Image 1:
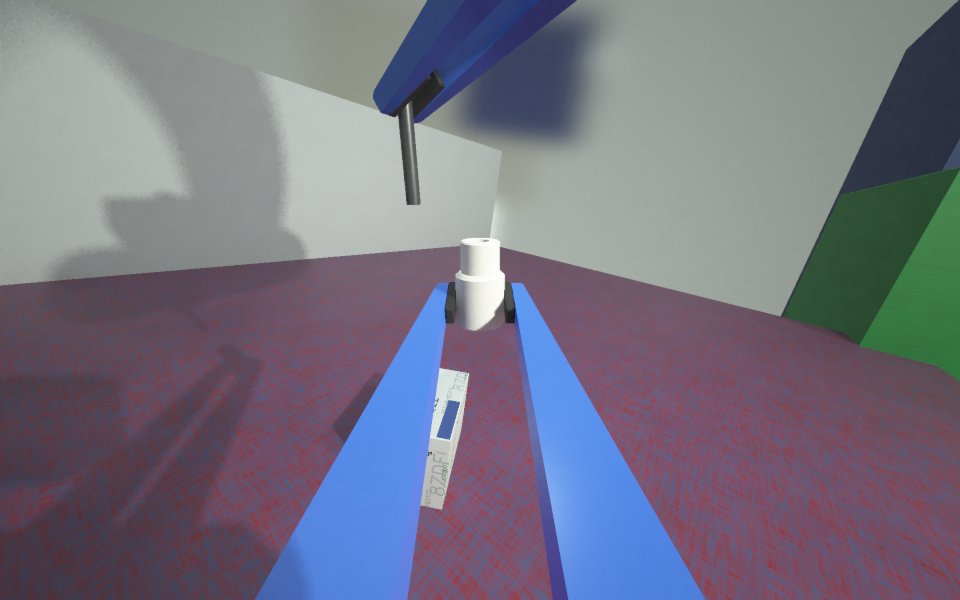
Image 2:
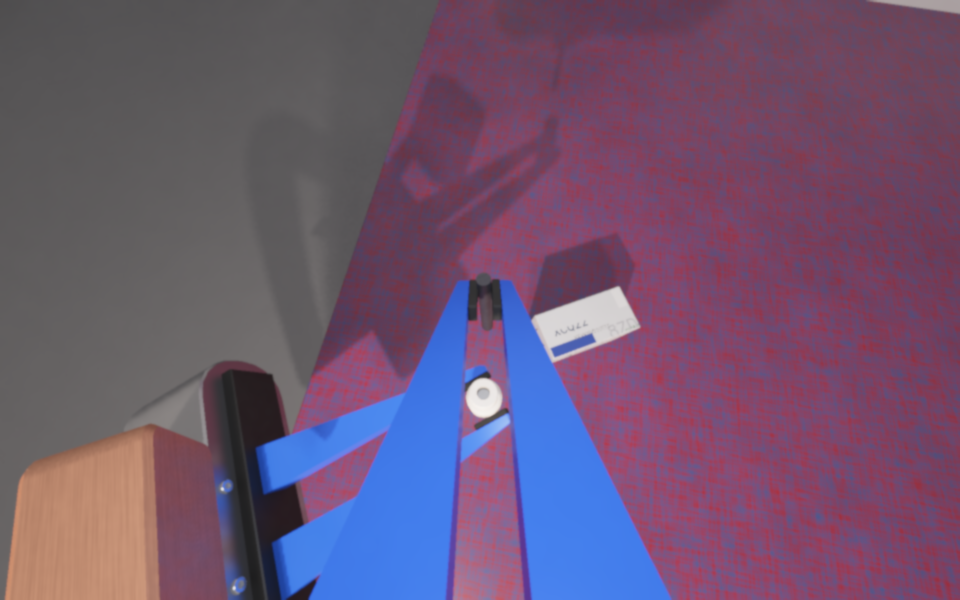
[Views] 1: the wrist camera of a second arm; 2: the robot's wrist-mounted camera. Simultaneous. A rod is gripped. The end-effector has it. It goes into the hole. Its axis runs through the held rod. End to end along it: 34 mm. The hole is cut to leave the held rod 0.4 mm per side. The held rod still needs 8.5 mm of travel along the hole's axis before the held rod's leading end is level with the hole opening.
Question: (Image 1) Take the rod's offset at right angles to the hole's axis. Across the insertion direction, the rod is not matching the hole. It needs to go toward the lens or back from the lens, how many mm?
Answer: Toward the lens, 13.5 mm.
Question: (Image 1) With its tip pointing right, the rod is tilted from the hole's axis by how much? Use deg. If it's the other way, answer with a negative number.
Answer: 1
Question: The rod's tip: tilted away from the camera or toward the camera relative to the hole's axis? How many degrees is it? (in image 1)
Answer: 0°
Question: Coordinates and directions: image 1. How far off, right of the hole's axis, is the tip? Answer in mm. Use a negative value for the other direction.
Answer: -17.9
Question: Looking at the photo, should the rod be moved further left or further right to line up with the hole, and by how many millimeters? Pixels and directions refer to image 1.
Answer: Further right, 17.9 mm
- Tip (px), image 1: (413, 204)
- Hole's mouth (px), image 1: (480, 240)
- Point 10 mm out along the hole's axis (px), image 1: (480, 201)
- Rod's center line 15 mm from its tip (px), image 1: (408, 147)
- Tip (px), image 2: (487, 325)
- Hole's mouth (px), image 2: (483, 392)
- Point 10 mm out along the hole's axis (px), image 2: (482, 388)
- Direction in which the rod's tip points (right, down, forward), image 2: [0.05, 0.44, 0.90]
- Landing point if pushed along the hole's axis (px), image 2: (487, 333)
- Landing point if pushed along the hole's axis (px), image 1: (415, 234)
